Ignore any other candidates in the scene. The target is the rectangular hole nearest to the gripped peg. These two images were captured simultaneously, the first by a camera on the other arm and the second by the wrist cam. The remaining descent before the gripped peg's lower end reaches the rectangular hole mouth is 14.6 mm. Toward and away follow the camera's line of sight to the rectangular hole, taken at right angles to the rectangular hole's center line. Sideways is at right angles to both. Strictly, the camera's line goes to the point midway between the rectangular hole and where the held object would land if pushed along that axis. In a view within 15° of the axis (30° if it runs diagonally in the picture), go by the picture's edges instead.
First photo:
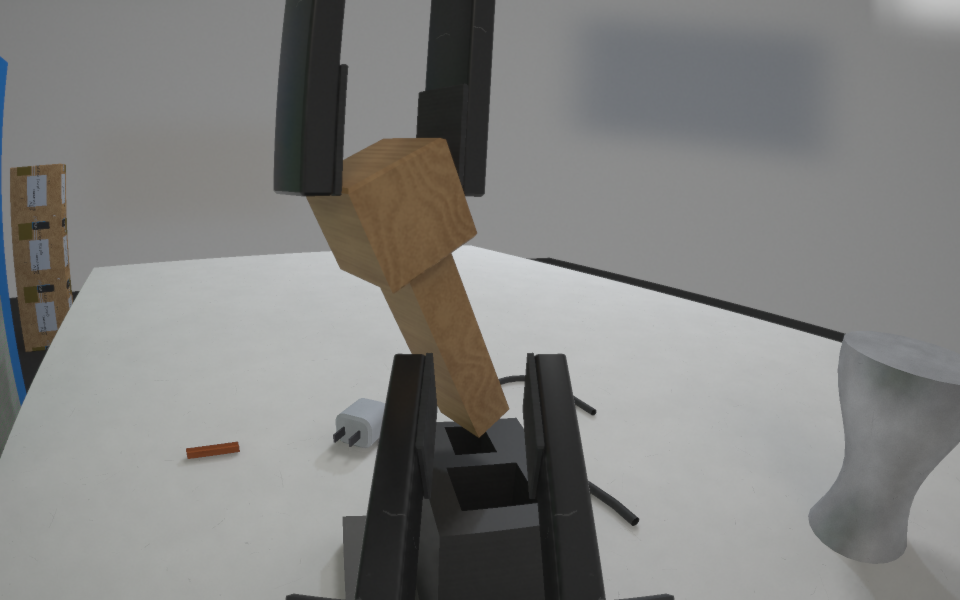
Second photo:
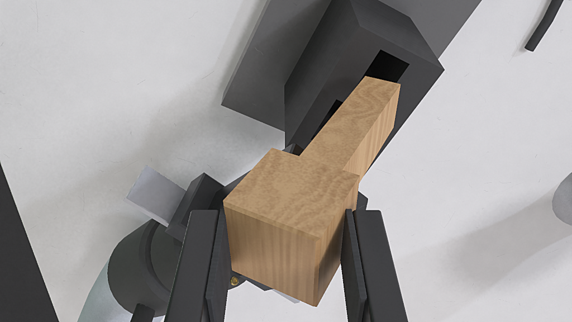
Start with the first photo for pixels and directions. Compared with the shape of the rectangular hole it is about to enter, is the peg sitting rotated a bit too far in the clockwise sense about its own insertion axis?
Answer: No
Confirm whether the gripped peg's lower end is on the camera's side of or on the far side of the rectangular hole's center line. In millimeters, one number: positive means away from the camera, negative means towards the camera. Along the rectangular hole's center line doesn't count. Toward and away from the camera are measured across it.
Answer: -5.3
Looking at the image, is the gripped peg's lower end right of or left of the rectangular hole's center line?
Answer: Right
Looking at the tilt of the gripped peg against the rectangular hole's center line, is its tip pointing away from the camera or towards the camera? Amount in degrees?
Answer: 21 degrees away
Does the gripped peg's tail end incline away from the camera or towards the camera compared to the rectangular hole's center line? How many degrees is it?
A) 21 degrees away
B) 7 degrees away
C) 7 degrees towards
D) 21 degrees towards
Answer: D
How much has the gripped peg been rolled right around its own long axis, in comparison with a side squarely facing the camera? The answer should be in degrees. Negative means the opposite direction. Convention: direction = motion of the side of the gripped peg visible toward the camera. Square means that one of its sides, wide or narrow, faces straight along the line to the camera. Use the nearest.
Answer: 26
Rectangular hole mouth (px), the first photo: [469, 439]
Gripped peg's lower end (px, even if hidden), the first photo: [475, 413]
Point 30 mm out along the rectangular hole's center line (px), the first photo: [474, 370]
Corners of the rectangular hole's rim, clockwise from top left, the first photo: [444, 427], [482, 425], [497, 452], [455, 455]
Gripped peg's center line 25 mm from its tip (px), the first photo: [454, 366]
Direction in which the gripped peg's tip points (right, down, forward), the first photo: [0.28, 0.80, 0.54]
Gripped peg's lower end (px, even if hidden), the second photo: [380, 101]
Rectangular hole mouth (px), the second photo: [381, 77]
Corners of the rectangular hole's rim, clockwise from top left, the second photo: [380, 49], [409, 64], [382, 102], [354, 89]
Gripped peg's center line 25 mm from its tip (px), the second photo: [361, 128]
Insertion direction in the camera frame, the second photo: [-0.01, -0.59, 0.80]
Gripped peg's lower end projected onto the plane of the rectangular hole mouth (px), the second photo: [375, 86]
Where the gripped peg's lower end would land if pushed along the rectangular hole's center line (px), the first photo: [473, 446]
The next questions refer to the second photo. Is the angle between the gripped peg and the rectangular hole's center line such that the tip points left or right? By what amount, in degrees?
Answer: 27 degrees right
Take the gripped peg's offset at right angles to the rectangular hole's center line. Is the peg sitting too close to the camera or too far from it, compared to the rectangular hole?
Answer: Too far
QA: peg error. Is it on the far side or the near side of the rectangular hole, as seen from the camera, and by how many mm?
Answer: Far side, 3.5 mm
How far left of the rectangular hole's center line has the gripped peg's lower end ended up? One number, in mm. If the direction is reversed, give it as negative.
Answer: 4.3
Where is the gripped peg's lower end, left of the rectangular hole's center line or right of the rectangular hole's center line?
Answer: Left
